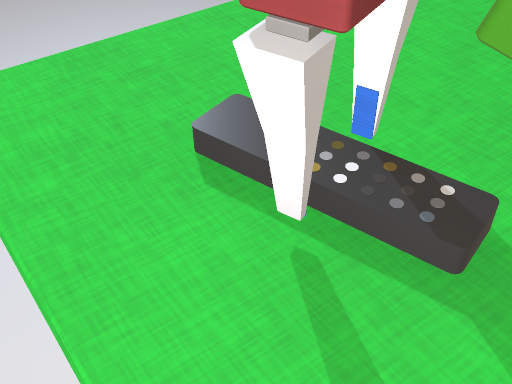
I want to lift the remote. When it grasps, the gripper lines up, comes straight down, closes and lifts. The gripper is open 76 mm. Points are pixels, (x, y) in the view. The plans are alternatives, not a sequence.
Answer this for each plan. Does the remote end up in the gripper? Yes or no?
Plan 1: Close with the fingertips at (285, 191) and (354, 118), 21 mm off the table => No
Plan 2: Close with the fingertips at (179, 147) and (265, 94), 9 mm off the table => Yes
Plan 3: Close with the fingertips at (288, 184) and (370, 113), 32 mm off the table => No
